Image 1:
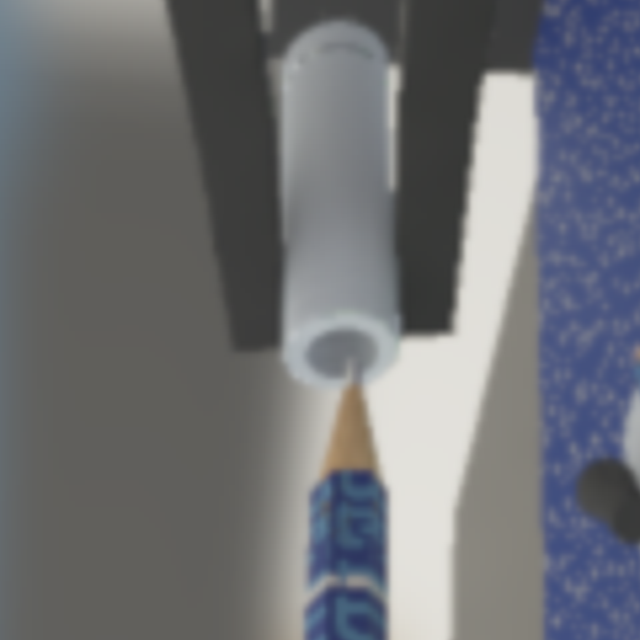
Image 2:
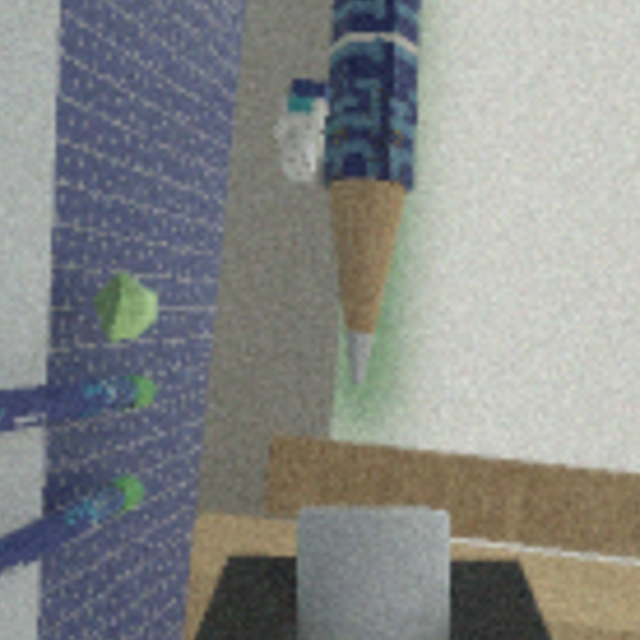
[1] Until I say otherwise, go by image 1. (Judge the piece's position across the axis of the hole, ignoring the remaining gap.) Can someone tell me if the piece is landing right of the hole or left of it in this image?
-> It's landing right of it.
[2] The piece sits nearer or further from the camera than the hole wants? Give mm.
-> Nearer, 11.1 mm.
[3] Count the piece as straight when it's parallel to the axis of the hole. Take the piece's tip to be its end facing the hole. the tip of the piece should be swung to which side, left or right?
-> left
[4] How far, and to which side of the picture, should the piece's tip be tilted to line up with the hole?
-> 3° to the left
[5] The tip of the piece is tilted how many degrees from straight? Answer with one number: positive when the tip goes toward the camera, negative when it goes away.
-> -3°
